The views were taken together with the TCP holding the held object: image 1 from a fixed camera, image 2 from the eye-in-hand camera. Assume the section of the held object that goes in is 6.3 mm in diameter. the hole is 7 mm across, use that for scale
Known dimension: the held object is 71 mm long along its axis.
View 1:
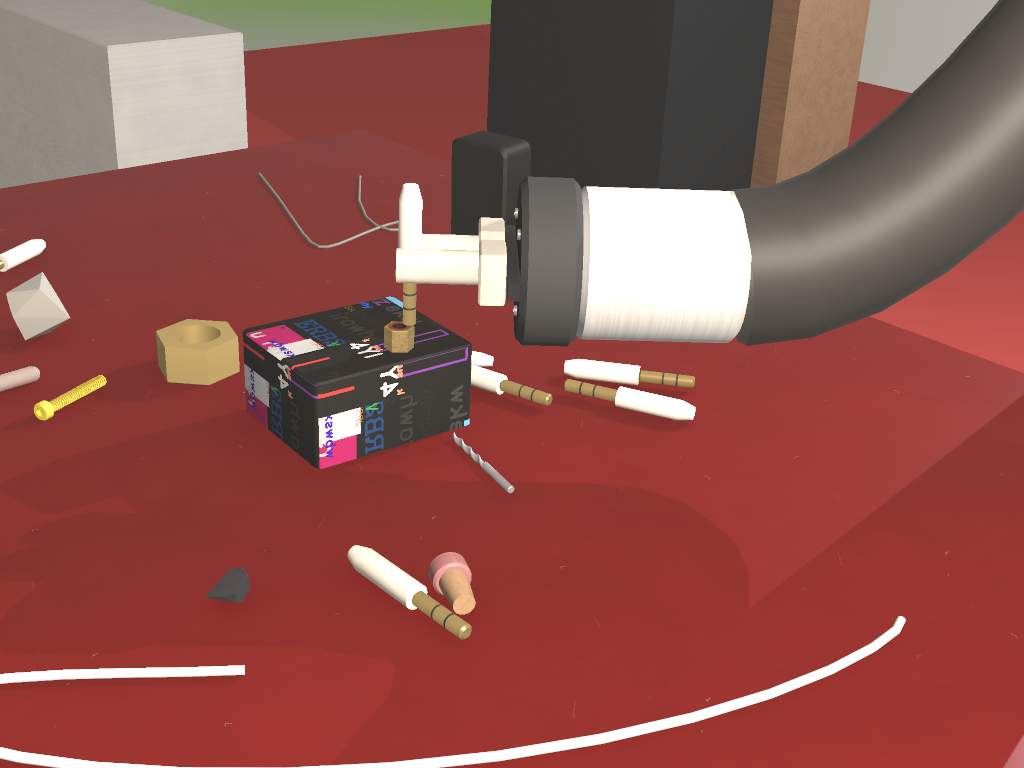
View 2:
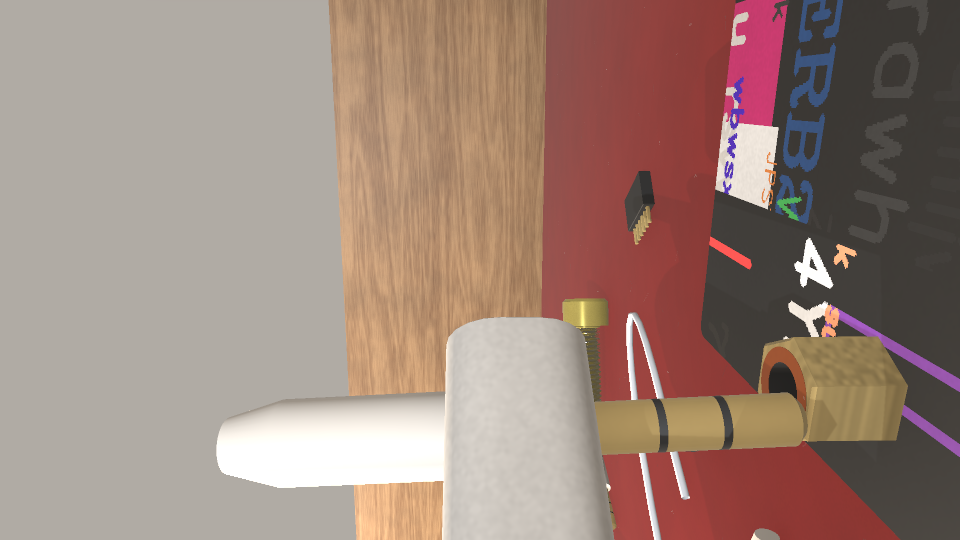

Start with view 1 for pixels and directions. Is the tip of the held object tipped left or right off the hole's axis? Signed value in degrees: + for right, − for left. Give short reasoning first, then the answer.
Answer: Tip at (409, 324)
50 mm back along its center line: (410, 227)
If it were straight, that would be at (410, 224)
The difference has a component of 0.0 px right
At about 2.17 px/mm, that's 0.0 / 2.17 = 0.0 mm
Its tail end leans asin(0.0 / 50) = 0° that way
Answer: 0
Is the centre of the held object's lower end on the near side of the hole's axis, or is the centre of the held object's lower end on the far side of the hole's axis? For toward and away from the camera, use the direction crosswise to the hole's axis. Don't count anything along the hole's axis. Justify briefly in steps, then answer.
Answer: View 1: tip at (409, 324), hole at (399, 326)
View 2: tip at (798, 418), hole at (782, 389)
Let g be the gap along the axis, d the offset away from view 1's camera, and s the offset to the right in view 1
s ≈ 4.8 mm
In view 1 it looks 0.8 mm out along the axis: 0.92 g + 0.39 d = 0.8
In view 2 it looks -1.4 mm out along the axis: 0.89 g - 0.4 d - 0.22 s = -1.4
Solving: g = 0.3 mm, d = 1.4 mm
Answer: Far side
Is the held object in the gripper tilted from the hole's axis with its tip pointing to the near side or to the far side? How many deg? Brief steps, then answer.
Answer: Tip at (409, 324)
50 mm back along its center line: (410, 227)
If it were straight, that would be at (410, 224)
The difference has a component of 2.7 px to the near side
At about 0.69 px/mm, that's 2.7 / 0.69 = 3.9 mm
Its tail end leans asin(3.9 / 50) = 4° that way, so its tip points to the far side
Answer: Far side, 4°
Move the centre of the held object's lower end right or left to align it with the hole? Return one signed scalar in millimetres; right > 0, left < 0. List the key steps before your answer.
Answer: Tip at (409, 324), hole at (399, 326)
Gap along the axis ≈ 0.3 mm
Pushed straight in, it lands at (409, 325)
Its miss has a component of 10.0 px right
Scale that way ≈ 2.09 px/mm
Offset = 10.0 / 2.09 = 4.8 mm
Answer: -4.8
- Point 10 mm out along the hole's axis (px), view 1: (399, 306)
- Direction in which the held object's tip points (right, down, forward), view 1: [-0.05, 0.87, 0.50]
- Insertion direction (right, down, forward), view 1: [-0.04, 0.90, 0.43]
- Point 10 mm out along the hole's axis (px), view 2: (705, 390)
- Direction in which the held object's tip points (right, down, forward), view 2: [1.00, -0.06, -0.04]
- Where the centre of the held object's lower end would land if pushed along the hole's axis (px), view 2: (801, 418)
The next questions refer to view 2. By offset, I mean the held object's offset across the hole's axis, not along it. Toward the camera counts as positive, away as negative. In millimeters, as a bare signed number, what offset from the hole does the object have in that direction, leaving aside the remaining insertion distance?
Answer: 3.5
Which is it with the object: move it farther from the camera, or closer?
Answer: Move it farther from the camera, 3.5 mm.
